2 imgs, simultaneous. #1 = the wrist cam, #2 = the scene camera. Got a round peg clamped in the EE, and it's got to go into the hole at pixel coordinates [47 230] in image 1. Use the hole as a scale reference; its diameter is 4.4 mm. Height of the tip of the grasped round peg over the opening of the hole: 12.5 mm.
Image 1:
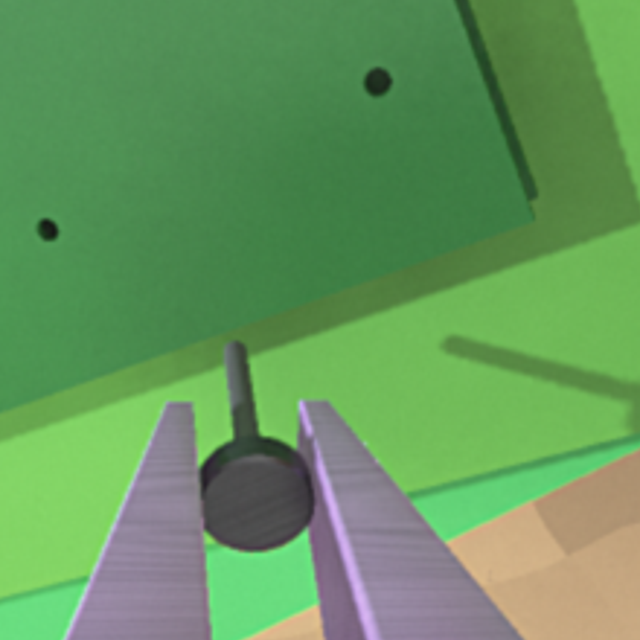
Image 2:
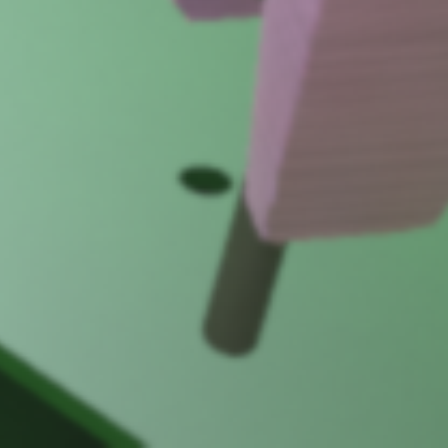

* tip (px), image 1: (235, 350)
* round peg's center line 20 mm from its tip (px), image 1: (243, 410)
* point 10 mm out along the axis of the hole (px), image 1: (25, 250)
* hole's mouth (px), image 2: (205, 180)
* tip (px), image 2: (229, 336)
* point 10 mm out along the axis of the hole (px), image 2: (216, 72)
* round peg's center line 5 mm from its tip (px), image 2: (242, 291)
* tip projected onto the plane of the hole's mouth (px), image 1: (253, 320)
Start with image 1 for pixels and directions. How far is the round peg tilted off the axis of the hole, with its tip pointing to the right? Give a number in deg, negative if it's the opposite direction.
-18
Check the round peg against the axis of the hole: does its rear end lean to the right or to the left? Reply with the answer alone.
right
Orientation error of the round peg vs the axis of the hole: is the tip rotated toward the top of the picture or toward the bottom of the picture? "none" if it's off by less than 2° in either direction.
none
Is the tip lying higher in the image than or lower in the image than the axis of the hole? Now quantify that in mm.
12.0 mm lower
